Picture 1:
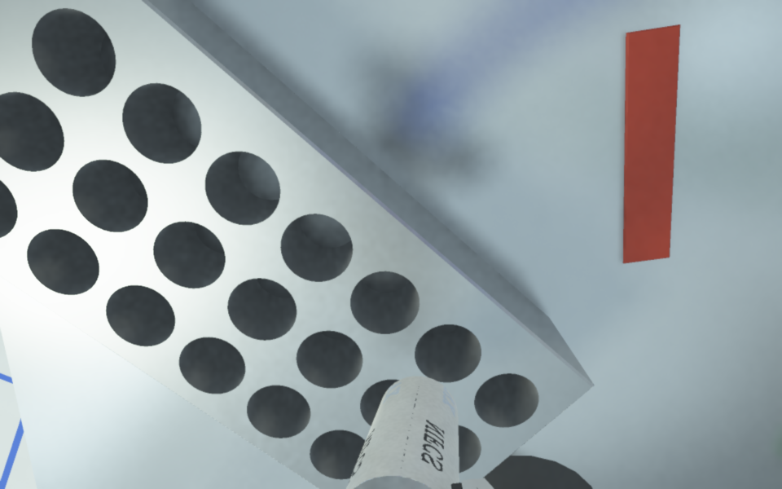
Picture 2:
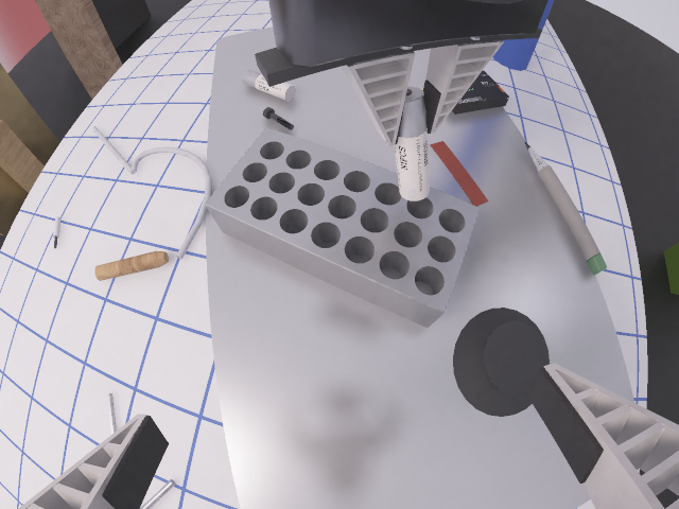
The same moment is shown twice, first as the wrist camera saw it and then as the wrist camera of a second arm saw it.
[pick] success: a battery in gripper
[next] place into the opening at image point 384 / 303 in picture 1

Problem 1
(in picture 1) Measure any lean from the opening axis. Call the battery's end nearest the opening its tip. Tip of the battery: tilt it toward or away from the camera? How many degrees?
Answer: Toward, 16.3°
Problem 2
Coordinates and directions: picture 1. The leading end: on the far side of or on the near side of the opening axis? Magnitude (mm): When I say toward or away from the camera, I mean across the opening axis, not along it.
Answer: far side, 17.4 mm
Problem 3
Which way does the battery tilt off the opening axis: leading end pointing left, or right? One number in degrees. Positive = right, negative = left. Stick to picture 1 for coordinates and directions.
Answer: 6.9
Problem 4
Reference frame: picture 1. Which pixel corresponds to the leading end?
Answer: [418, 413]
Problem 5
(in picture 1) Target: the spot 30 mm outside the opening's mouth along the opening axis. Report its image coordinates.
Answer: [383, 366]
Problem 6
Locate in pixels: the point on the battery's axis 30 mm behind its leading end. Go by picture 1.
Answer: [405, 483]
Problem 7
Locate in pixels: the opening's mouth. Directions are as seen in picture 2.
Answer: [388, 193]
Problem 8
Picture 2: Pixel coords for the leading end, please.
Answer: [414, 191]
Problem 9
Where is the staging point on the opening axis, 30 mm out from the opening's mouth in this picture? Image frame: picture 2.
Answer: [393, 165]
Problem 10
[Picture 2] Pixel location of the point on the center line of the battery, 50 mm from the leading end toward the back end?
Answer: [408, 119]
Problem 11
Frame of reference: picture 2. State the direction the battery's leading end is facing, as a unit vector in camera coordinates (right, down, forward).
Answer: [0.21, 0.61, 0.76]
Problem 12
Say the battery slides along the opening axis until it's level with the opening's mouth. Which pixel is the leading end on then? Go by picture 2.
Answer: [408, 211]
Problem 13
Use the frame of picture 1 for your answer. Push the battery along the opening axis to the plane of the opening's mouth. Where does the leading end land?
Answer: [414, 358]
